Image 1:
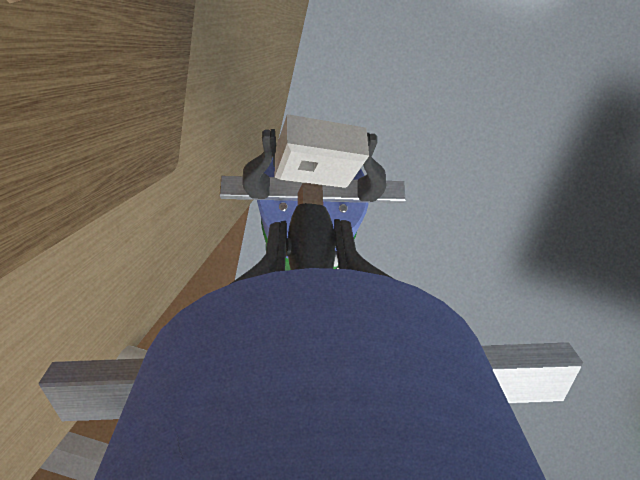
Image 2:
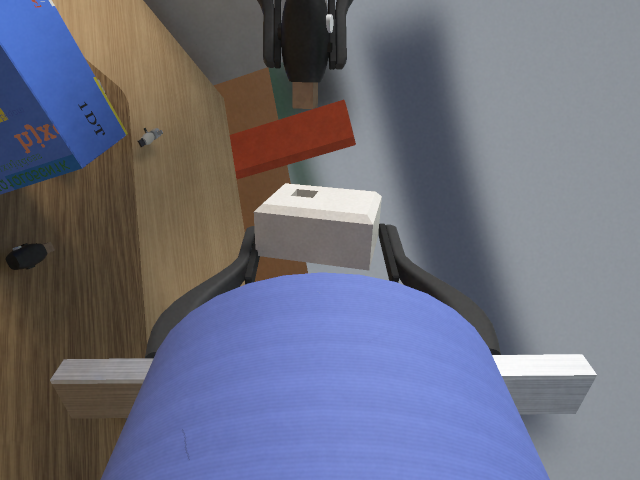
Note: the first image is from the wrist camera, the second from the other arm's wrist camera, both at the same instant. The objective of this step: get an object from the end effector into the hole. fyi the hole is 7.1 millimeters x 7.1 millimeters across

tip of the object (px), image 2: (305, 107)
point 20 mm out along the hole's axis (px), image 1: (309, 209)
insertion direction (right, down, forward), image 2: [-0.02, 0.91, 0.42]
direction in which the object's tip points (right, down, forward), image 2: [-0.02, 0.91, 0.41]
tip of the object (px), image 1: (309, 188)
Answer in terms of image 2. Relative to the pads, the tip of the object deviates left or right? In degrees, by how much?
0°
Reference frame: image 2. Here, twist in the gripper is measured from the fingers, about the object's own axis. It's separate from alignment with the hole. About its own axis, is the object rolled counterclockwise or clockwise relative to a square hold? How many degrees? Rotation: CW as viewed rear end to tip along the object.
16° clockwise
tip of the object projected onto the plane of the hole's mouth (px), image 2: (304, 174)
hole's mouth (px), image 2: (304, 193)
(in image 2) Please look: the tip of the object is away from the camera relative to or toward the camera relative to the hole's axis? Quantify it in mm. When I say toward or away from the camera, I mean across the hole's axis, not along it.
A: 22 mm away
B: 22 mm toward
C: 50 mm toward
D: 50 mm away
A
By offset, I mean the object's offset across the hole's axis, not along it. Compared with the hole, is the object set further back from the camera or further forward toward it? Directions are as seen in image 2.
Further back
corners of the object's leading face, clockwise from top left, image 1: (302, 181), (322, 184), (316, 194), (297, 192)
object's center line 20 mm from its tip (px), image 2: (305, 41)
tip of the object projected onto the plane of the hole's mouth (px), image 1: (308, 132)
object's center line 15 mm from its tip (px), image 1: (310, 228)
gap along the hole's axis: 23 mm
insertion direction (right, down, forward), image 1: [-0.04, -0.92, 0.39]
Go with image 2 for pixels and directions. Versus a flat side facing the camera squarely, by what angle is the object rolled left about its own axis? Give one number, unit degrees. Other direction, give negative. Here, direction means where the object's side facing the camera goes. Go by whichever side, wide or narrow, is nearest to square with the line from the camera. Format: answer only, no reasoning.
+15
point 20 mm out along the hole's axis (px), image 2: (305, 127)
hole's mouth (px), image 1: (307, 166)
